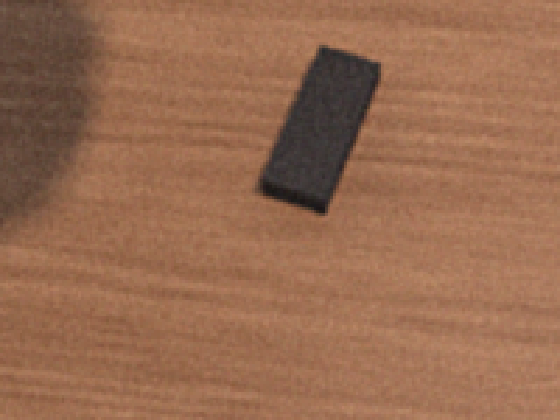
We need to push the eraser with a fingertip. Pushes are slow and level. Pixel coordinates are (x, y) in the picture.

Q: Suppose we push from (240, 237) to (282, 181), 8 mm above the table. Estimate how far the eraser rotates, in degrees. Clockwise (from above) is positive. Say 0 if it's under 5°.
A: 0
